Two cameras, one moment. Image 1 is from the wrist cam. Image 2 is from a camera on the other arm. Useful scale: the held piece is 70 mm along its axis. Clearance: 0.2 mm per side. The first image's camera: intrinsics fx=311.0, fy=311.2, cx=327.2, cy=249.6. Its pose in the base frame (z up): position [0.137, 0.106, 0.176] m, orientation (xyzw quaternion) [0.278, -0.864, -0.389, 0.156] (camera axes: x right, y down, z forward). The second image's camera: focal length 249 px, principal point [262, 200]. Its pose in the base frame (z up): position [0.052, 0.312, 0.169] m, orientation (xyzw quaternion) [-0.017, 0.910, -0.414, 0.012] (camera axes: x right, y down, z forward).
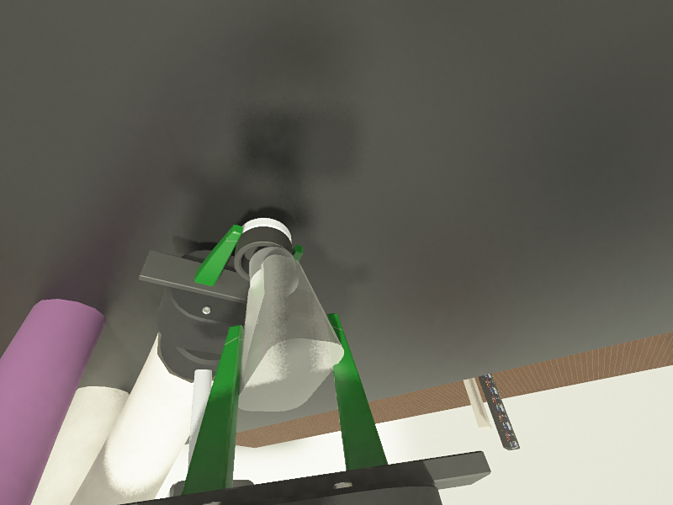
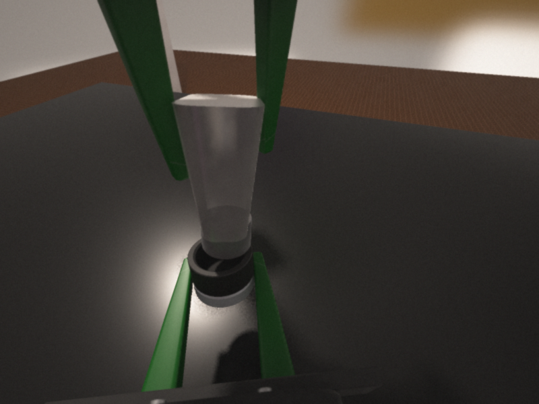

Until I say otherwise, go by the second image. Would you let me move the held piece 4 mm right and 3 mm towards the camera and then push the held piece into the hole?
Not yet. That move goes the wrong way. Tilt the held piece's rear end 5° left and 4° towards the camera, pivoting on its tip. Move the held piece 4 mm left and 3 mm towards the camera. Then push it straight in.
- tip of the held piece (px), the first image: [271, 263]
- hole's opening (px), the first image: [263, 264]
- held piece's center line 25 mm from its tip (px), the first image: [276, 295]
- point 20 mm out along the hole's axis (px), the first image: [263, 290]
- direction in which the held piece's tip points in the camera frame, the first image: [-0.23, -0.61, 0.76]
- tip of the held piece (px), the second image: [226, 244]
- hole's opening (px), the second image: [220, 251]
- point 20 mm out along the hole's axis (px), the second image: [215, 219]
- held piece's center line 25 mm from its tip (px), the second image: [225, 201]
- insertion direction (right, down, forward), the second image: [0.03, 0.85, 0.52]
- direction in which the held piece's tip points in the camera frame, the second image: [-0.04, 0.89, 0.45]
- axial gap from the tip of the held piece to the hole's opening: 1 mm
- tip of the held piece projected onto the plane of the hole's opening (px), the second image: [227, 246]
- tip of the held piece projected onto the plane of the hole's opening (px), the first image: [271, 261]

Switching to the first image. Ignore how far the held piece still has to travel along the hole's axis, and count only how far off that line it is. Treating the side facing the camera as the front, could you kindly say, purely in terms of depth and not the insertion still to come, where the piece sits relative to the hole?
In front of it

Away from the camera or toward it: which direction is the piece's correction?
Away from the camera.
